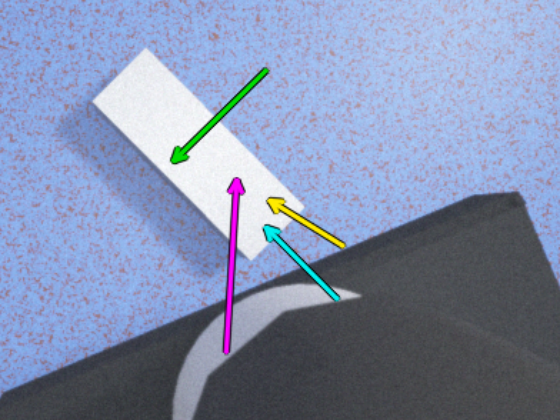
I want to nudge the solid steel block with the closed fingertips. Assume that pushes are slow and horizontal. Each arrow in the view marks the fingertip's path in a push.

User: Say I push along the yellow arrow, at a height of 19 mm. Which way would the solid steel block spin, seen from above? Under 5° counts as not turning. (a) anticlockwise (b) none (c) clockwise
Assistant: b
